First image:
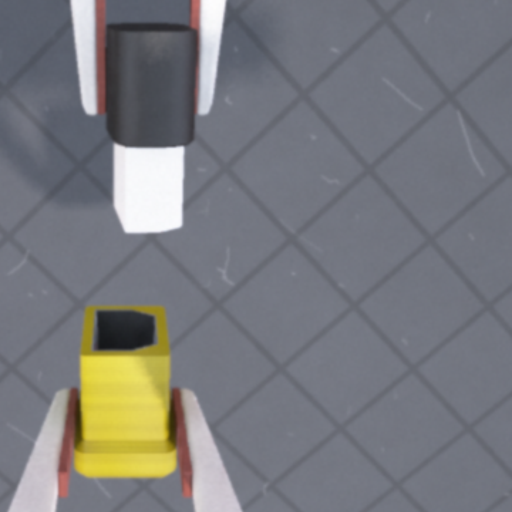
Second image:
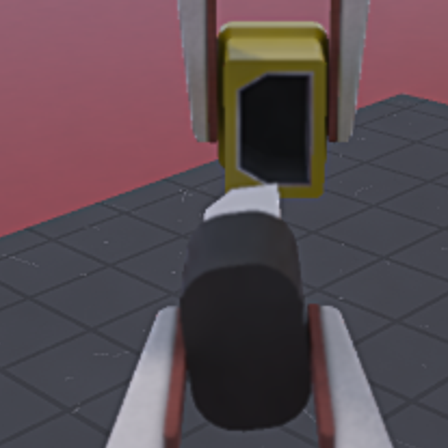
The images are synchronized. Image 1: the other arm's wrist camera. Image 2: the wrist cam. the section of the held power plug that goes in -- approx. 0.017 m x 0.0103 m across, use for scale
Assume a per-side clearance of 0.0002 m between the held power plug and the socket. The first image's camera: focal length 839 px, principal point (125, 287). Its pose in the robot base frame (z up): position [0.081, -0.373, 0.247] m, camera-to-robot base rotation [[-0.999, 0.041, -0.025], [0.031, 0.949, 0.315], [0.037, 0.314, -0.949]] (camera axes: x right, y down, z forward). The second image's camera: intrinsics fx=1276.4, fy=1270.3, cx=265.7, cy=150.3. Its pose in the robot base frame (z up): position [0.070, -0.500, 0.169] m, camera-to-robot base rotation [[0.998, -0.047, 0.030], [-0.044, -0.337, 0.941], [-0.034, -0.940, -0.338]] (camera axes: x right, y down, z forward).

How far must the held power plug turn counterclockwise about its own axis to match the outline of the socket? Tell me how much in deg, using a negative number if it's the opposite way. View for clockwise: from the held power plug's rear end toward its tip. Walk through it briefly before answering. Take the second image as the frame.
Across its tip, its midline runs from (211, 249) to (283, 240)
Matched to the socket, that would run from (210, 244) to (284, 244)
So it's rolled about 7° counterclockwise
=> -7

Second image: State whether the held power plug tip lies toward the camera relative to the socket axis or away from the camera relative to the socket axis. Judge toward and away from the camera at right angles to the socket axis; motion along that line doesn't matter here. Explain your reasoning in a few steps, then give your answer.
The second image: tip at (247, 244), socket at (274, 129)
The first image: tip at (147, 218), socket at (125, 329)
Let g be the gap along the axis, d the offset away from the second image's camera, and s the offset to the right in the second image
s ≈ -4.5 mm
In the second image it looks 15.9 mm out along the axis: 0.27 g + 0.96 d + 0.04 s = 15.9
In the first image it looks 20.5 mm out along the axis: 0.91 g + 0.41 d - 0.01 s = 20.5
Solving: g = 17.1 mm, d = 11.9 mm
=> away

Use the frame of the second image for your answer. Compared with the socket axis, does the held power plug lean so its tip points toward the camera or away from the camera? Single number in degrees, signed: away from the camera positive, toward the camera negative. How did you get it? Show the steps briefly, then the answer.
If it were straight, the held power plug would be seen about 21° from end-on
It's seen about 21° from end-on
Its rear end leans 21 - 21 = 0°
=> 0

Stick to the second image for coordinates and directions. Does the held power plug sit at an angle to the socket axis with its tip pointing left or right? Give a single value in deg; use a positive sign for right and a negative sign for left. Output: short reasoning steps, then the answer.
Tip at (247, 244)
30 mm back along its center line: (246, 335)
If it were straight, that would be at (247, 334)
The difference has a component of 1.1 px left
At about 8.46 px/mm, that's 1.1 / 8.46 = 0.1 mm
Its rear end leans asin(0.1 / 30) = 0° that way
=> 0
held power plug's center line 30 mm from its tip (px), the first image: (149, 50)
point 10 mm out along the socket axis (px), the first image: (125, 277)
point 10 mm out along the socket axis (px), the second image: (276, 148)
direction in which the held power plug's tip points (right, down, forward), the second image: [-0.01, -0.29, 0.96]
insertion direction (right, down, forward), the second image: [-0.01, -0.28, 0.96]
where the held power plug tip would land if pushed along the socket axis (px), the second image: (247, 205)
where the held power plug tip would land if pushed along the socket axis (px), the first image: (146, 303)
